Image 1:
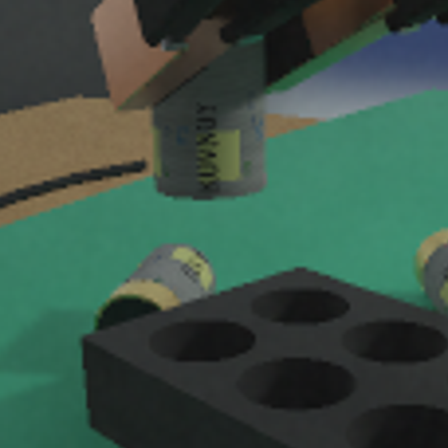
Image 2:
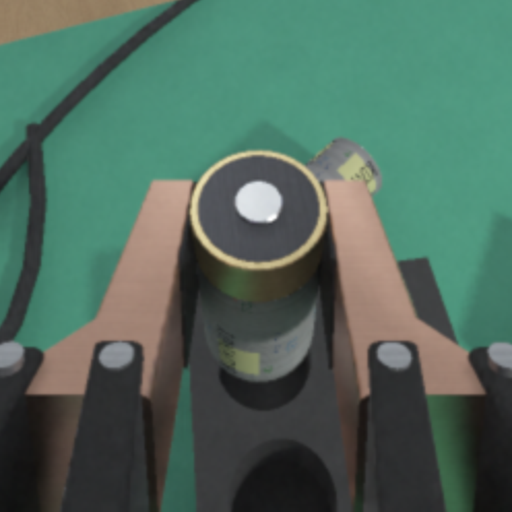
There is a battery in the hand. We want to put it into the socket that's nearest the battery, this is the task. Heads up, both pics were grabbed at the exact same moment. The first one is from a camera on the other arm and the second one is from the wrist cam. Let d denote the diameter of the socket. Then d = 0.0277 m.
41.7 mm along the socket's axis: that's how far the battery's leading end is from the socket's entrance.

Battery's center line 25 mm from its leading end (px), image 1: (207, 80)
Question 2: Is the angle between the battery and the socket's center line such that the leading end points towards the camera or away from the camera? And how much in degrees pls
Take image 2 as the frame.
Towards, 1 degree
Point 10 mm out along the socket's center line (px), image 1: (200, 303)
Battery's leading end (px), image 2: (258, 323)
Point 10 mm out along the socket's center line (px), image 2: (263, 343)
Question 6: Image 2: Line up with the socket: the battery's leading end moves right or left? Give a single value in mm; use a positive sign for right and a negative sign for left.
1.0
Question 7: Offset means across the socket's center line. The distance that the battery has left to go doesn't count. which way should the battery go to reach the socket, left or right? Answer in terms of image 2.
right
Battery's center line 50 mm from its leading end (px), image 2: (258, 204)
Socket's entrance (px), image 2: (263, 358)
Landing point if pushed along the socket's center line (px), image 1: (215, 351)
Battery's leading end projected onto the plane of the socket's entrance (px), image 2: (260, 388)
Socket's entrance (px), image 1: (201, 339)
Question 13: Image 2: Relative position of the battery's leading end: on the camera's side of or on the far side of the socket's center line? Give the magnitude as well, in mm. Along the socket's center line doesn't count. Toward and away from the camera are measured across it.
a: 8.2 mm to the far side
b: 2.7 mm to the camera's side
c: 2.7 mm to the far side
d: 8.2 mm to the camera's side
d
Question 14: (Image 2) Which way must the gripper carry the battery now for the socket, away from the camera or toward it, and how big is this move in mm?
Away from the camera, 8.2 mm.
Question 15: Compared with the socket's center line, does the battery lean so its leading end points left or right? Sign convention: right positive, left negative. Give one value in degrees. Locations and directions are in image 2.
0
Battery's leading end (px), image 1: (210, 187)
